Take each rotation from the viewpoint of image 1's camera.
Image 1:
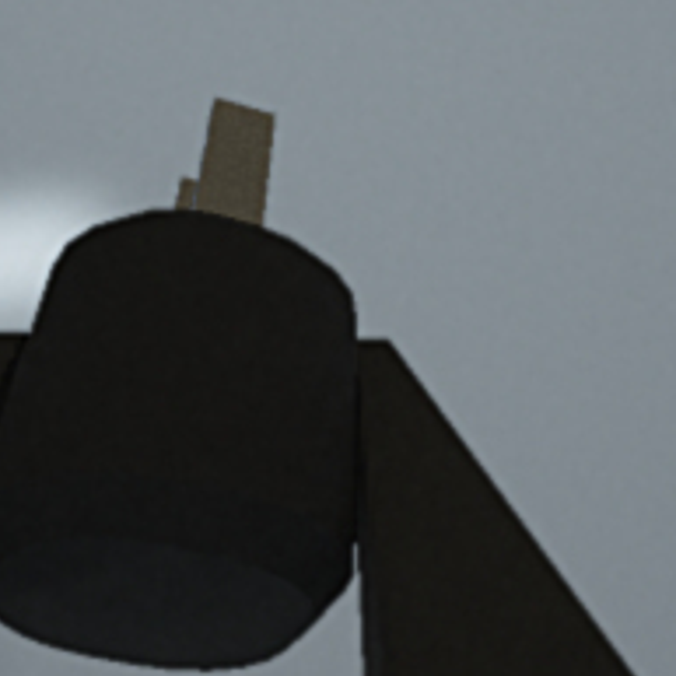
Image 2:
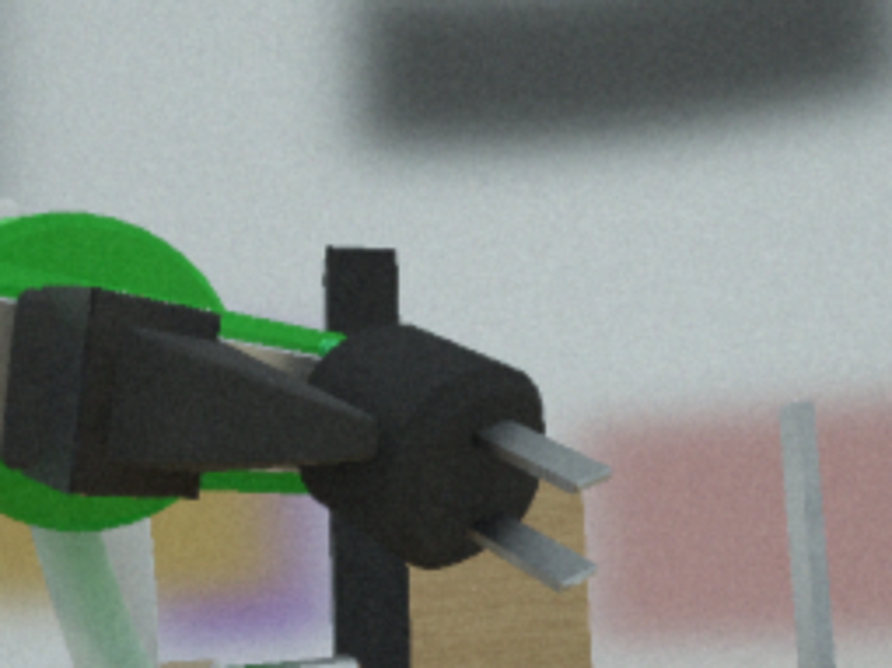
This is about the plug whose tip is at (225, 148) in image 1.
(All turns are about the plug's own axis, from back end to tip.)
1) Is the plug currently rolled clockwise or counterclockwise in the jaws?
Clockwise

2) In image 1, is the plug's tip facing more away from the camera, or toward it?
Away

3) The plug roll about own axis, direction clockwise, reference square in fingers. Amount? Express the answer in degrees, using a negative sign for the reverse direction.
+19
